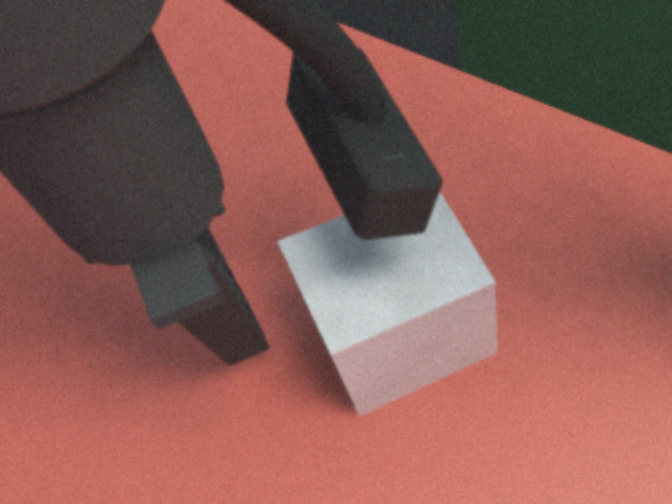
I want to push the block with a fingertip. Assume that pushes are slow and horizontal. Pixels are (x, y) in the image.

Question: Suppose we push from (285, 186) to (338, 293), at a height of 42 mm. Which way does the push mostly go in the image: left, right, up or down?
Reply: down

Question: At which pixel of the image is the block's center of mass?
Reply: (395, 301)

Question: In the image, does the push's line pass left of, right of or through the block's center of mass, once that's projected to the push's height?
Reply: Left of it

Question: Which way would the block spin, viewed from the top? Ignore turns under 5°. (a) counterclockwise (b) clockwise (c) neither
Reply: a
